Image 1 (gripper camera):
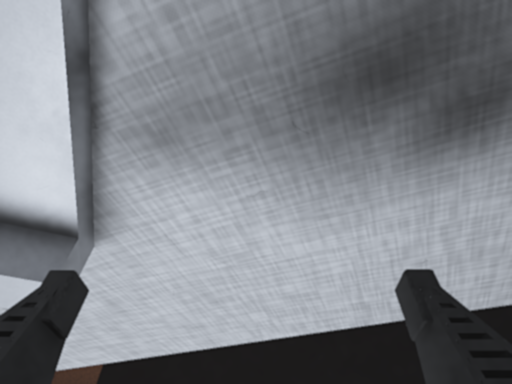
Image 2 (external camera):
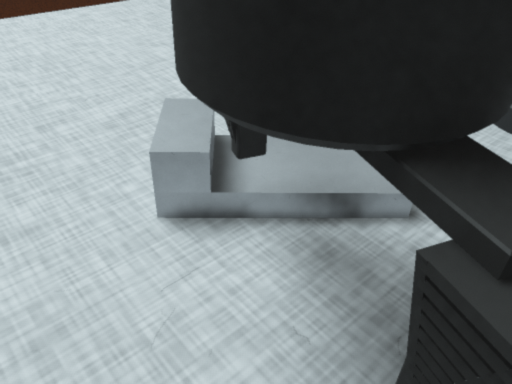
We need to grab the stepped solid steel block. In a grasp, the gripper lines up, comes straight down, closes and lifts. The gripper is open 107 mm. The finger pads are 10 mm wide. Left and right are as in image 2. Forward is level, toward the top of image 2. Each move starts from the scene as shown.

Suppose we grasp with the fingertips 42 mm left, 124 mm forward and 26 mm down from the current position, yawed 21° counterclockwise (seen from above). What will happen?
It slips out as the fingers close.

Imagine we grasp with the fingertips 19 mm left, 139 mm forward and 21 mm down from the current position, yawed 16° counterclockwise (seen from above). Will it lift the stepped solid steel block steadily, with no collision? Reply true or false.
false

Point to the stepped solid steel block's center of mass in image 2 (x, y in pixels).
(260, 166)

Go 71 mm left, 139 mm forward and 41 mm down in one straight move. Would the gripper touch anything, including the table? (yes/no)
yes

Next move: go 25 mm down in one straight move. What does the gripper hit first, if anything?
Nothing

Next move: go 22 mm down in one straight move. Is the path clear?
Yes.
